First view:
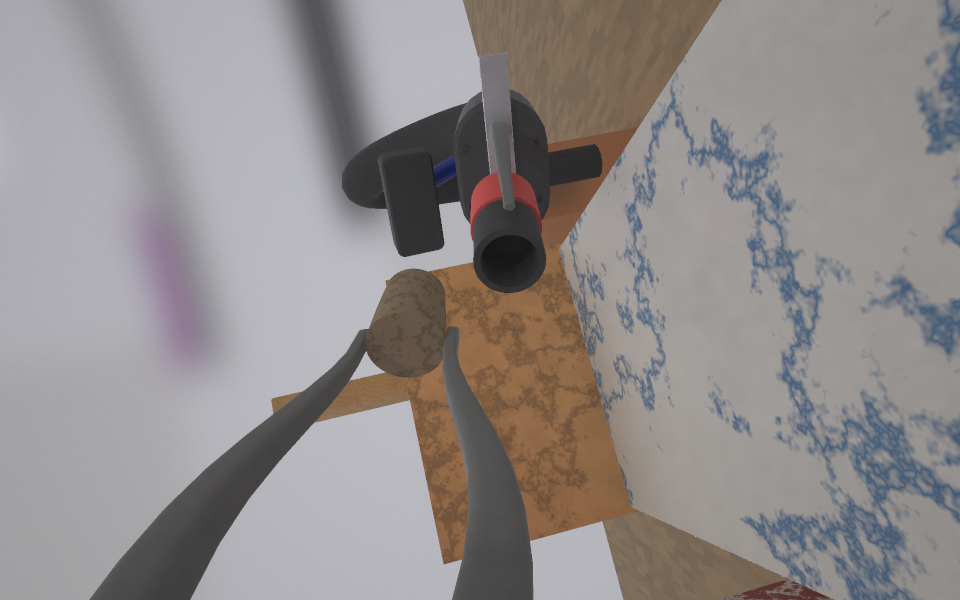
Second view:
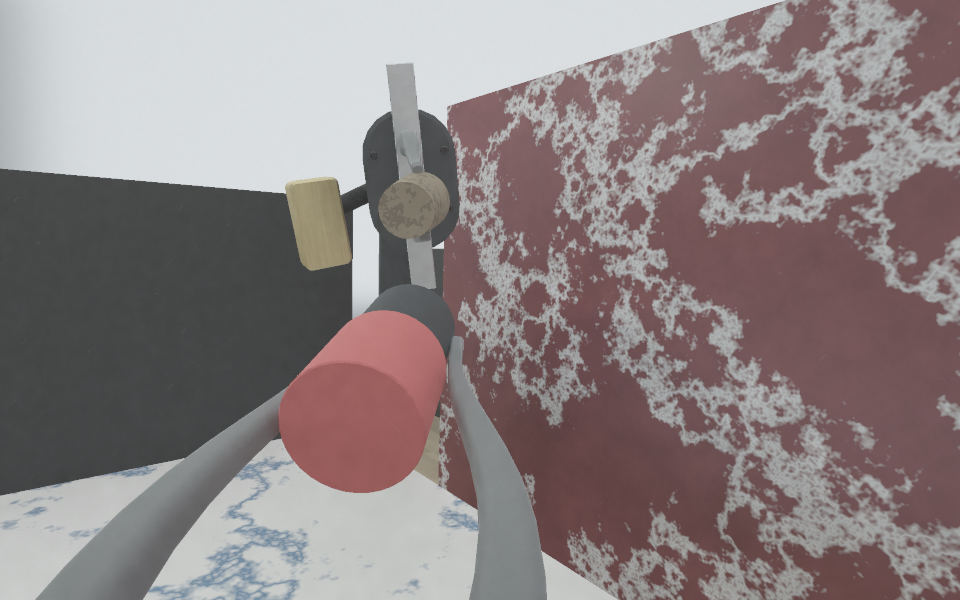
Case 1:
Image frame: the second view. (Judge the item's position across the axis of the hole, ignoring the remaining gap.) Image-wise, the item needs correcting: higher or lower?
Lower
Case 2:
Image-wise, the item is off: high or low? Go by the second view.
High
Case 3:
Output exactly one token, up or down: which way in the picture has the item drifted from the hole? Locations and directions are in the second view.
up
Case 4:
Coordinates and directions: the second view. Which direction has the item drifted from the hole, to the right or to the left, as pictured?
It has drifted to the left.
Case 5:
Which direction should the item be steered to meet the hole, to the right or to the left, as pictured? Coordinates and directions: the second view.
It should be steered to the right.
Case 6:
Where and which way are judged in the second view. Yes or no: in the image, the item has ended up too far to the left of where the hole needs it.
Yes
